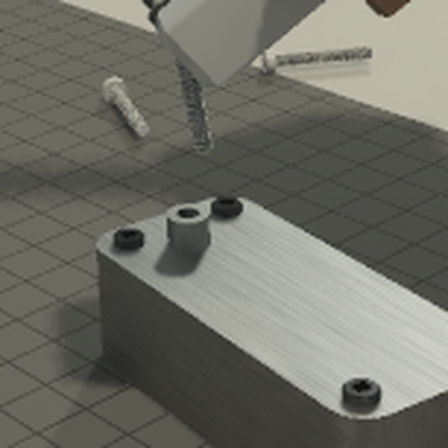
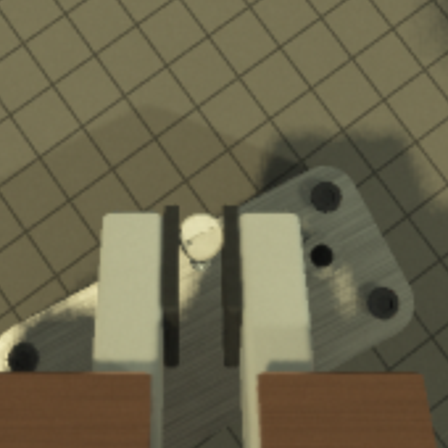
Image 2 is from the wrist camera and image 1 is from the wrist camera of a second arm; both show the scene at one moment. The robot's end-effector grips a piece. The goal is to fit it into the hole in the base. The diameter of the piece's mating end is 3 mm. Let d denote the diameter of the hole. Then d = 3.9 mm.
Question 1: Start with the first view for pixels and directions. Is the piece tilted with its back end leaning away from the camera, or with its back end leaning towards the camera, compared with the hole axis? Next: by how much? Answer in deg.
2° towards

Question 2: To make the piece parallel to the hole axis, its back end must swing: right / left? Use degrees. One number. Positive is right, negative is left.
9

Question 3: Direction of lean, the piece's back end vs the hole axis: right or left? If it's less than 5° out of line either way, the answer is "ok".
Left

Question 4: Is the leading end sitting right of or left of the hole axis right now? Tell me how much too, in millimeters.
2.8 mm right

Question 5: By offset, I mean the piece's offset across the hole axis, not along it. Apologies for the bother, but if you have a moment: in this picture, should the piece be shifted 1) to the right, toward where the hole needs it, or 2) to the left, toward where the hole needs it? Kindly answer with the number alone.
2

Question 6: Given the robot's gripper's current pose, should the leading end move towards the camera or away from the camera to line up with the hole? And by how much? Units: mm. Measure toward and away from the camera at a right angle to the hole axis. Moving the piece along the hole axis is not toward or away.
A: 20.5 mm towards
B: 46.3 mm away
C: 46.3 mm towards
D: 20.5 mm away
D
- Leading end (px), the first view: [204, 150]
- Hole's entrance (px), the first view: [188, 213]
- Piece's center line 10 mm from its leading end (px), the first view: [191, 91]
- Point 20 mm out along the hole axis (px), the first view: [184, 102]
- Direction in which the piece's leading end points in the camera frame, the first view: [0.23, 0.90, 0.36]
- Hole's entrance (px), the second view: [321, 256]
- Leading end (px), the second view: [199, 261]
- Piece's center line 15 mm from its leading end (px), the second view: [200, 247]
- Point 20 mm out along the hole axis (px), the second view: [338, 260]
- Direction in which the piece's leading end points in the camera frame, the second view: [0.01, 0.33, 0.94]
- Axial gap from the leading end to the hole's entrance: 20.5 mm
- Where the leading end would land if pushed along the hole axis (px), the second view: [198, 257]
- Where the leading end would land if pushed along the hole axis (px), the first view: [207, 271]

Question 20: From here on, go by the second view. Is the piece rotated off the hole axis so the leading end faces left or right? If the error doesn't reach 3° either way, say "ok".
ok

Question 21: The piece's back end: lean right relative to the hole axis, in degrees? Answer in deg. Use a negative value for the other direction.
0
